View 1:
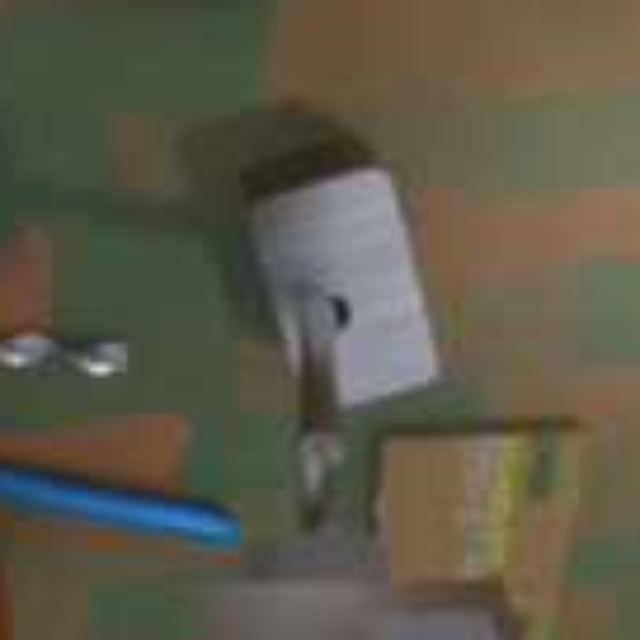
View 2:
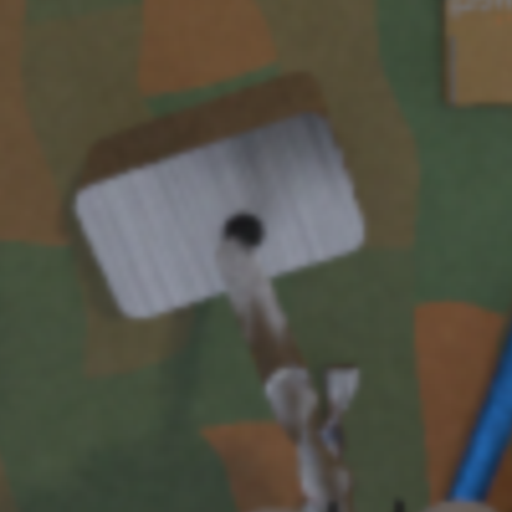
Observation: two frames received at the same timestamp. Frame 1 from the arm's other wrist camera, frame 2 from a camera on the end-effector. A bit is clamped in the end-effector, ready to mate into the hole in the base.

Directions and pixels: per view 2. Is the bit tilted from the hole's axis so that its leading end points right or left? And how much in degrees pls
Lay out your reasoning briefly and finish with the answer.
Leading end at (233, 253)
50 mm back along its center line: (308, 433)
If it were straight, that would be at (239, 415)
The difference has a component of 69.6 px right
At about 7.38 px/mm, that's 69.6 / 7.38 = 9.4 mm
Its rear end leans asin(9.4 / 50) = 11° that way, so its leading end points left
So: 11° left
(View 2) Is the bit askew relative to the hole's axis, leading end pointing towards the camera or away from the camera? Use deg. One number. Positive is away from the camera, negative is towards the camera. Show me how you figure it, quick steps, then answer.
Leading end at (233, 253)
50 mm back along its center line: (308, 433)
If it were straight, that would be at (239, 415)
The difference has a component of 25.5 px away from the camera
At about 6.17 px/mm, that's 25.5 / 6.17 = 4.1 mm
Its rear end leans asin(4.1 / 50) = 5° that way, so its leading end points towards the camera
So: -5
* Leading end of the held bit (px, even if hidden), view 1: (316, 309)
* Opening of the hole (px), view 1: (331, 314)
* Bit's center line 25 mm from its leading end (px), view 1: (319, 395)
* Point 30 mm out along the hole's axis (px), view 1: (354, 390)
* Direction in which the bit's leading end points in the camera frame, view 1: [0.08, -0.69, 0.72]
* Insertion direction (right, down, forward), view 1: [0.01, -0.54, 0.84]
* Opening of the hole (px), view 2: (243, 232)
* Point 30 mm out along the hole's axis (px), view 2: (247, 317)
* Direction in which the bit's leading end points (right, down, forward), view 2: [-0.19, -0.59, 0.79]
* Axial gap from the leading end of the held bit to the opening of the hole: 1.7 mm
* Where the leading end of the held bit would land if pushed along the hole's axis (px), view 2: (233, 249)
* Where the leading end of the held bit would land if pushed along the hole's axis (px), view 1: (315, 305)
